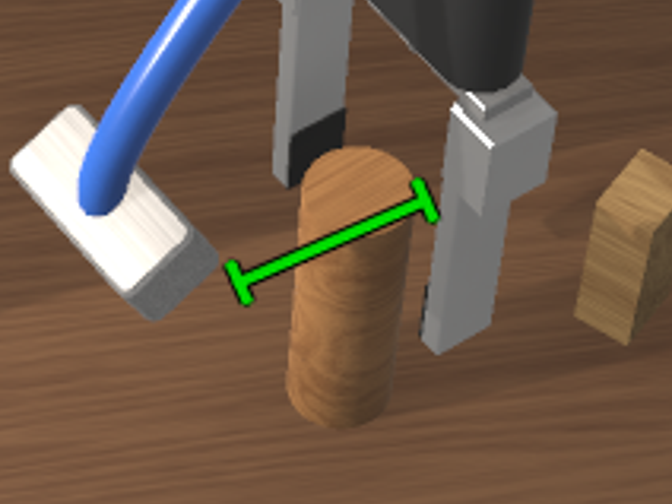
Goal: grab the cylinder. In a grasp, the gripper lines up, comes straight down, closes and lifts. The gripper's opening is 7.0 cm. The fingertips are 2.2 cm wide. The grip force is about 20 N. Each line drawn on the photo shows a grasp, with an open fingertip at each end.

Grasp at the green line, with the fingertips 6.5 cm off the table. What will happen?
It's held firmly, and lifts cleanly.
